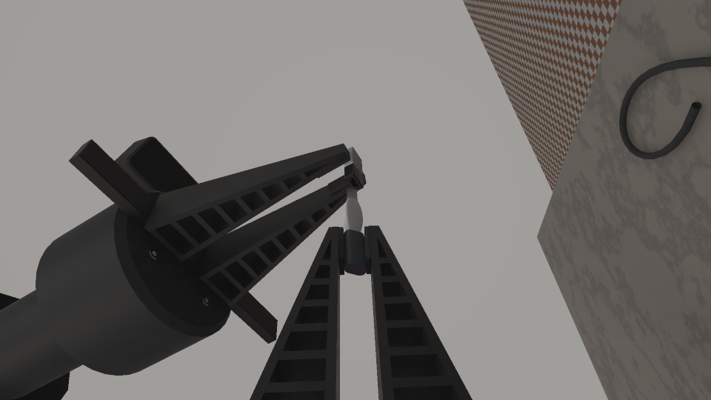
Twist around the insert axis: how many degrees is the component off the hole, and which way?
38.8°, counterclockwise
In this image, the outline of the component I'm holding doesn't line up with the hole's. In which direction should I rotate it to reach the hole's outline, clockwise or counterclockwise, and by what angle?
Clockwise, 38.8°.
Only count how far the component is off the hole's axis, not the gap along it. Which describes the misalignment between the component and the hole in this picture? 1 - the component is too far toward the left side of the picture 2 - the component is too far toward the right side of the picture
1
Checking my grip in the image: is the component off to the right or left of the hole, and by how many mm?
Left, 1.2 mm
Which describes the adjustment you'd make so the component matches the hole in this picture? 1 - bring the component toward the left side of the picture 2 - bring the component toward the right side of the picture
2
